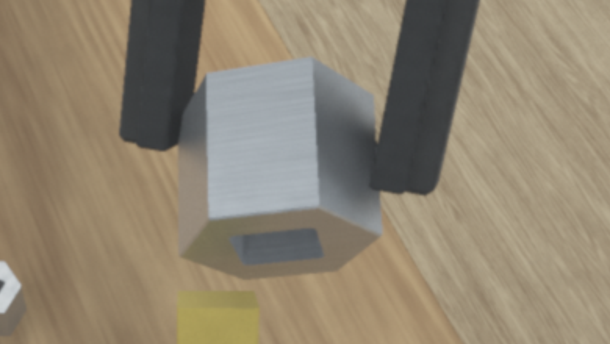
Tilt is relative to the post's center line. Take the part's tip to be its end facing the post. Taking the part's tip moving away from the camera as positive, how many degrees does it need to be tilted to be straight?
31°
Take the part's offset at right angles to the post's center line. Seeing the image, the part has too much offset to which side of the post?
The right
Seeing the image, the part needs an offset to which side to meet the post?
The left
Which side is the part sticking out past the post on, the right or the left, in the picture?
right
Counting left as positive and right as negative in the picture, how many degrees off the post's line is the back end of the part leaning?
3°
